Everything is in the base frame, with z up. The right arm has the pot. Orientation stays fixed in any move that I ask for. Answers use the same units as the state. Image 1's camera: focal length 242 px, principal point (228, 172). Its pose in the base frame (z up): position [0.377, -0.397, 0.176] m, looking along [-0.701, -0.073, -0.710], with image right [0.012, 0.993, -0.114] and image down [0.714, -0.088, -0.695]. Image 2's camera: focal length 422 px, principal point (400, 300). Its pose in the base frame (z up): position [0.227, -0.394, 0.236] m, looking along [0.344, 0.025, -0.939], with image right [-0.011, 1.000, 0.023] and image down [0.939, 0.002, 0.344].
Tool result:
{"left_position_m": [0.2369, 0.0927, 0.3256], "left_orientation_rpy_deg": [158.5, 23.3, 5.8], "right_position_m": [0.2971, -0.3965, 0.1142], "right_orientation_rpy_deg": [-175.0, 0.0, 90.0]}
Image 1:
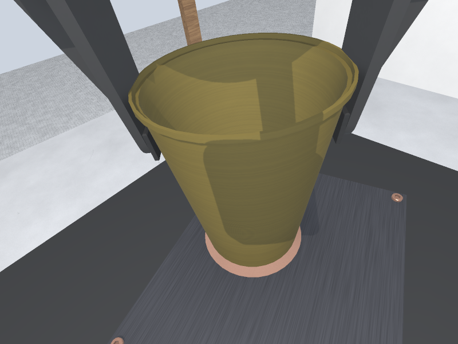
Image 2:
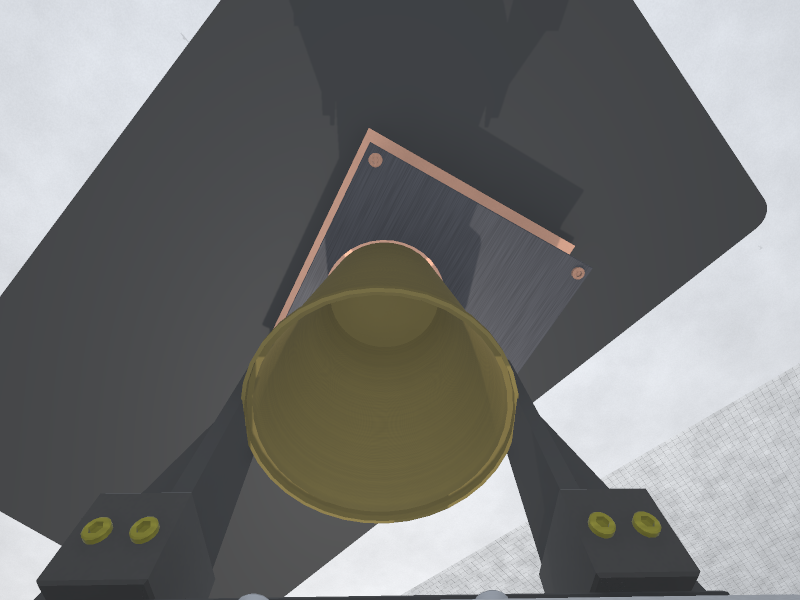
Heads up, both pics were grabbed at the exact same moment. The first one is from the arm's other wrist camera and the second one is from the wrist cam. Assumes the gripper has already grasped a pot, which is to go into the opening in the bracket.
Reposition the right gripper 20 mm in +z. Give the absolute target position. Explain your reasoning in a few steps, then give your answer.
Now at [0.2971, -0.3965, 0.1142]
Move by [0.0000, 0.0000, 0.0200]
x: 0.2971 + 0.0000 = 0.2971
y: -0.3965 + 0.0000 = -0.3965
z: 0.1142 + 0.0200 = 0.1342
Answer: [0.2971, -0.3965, 0.1342]
